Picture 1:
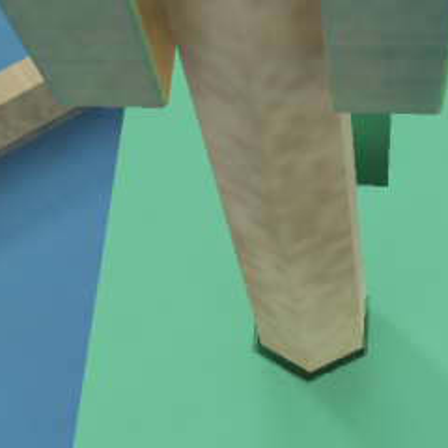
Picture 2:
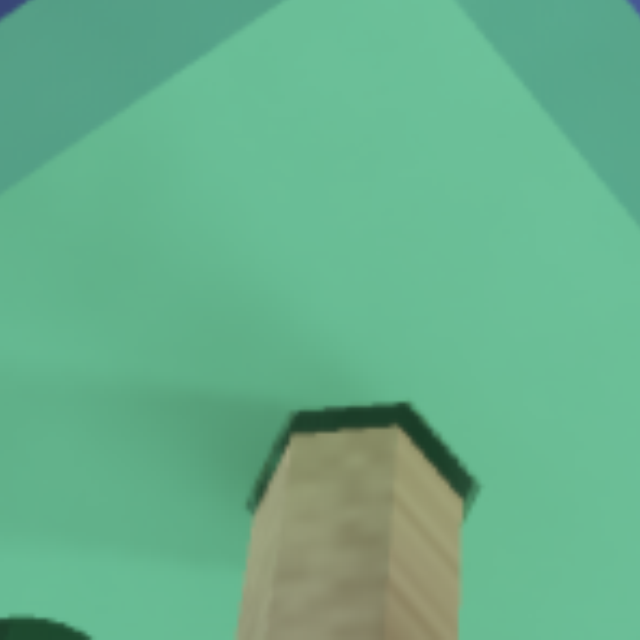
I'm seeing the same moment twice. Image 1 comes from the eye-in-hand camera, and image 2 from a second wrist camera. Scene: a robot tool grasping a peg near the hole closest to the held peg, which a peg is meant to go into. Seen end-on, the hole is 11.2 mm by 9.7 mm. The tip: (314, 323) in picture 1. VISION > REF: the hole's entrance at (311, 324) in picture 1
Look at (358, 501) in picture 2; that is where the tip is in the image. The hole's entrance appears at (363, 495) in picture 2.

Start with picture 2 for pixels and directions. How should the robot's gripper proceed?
It's lined up and straight, so slide it straight in.
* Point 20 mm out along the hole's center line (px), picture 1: (286, 187)
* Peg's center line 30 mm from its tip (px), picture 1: (272, 89)
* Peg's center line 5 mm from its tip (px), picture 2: (352, 570)
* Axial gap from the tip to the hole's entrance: 0 mm
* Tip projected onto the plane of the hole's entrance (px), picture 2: (358, 499)
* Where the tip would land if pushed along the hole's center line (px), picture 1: (314, 324)
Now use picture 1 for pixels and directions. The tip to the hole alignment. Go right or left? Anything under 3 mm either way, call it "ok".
ok
